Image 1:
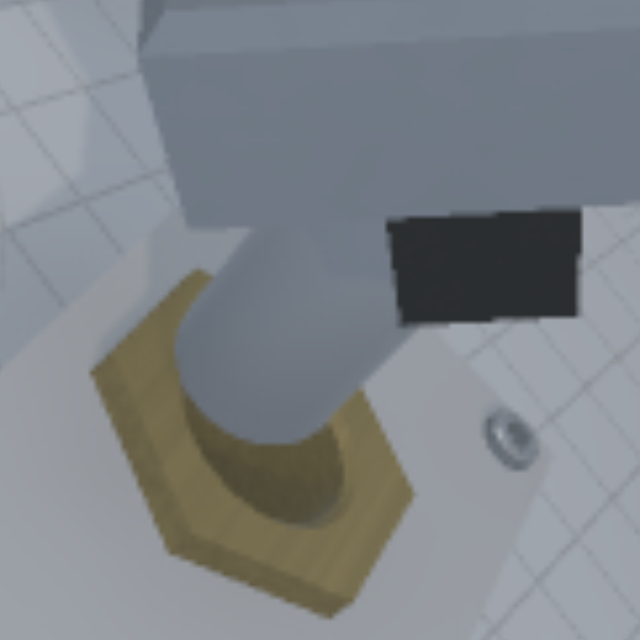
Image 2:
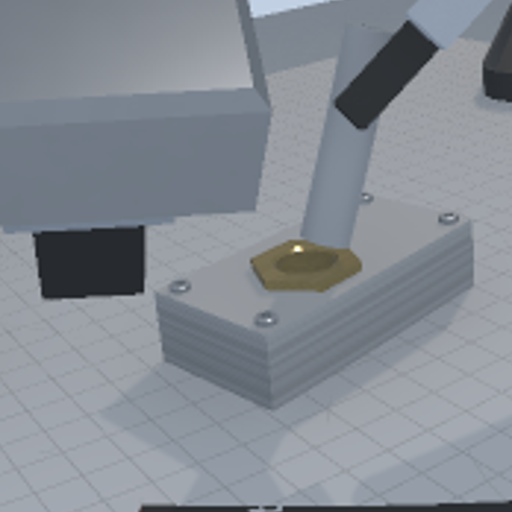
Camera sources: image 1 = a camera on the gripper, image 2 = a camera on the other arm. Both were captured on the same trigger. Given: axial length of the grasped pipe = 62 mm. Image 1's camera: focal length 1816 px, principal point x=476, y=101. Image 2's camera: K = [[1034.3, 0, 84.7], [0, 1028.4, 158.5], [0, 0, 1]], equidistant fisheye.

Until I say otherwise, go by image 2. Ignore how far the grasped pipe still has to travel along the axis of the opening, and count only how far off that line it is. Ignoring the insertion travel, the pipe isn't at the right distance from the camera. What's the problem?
It's too close to the camera.

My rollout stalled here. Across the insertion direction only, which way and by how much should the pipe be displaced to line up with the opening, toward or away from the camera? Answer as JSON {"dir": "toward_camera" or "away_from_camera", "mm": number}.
{"dir": "away_from_camera", "mm": 1.3}

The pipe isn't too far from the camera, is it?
No, it isn't.

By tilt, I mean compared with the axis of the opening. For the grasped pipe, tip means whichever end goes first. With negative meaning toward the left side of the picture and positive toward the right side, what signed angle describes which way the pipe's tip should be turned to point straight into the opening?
+17°

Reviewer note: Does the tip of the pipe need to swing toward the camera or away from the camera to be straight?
The tip needs to swing 8° away from the camera.

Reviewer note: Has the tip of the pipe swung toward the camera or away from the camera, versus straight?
The tip has swung 8° toward the camera.

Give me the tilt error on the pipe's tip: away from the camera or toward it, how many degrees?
Toward the camera, 8°

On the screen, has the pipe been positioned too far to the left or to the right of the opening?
It has been positioned too far to the right.
